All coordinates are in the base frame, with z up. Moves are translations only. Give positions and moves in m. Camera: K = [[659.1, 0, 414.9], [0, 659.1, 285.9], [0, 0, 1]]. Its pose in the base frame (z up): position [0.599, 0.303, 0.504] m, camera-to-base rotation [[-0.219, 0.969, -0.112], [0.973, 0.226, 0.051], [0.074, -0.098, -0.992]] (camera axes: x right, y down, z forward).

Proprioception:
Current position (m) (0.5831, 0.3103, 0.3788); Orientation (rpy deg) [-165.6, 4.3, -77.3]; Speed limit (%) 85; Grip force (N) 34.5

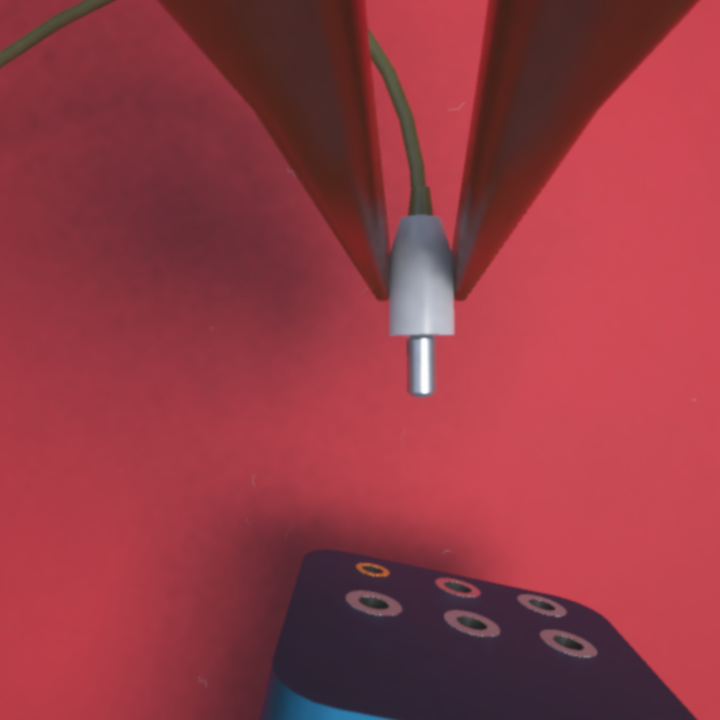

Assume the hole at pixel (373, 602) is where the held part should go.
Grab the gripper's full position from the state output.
(0.5831, 0.3103, 0.3788)
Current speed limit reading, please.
85%
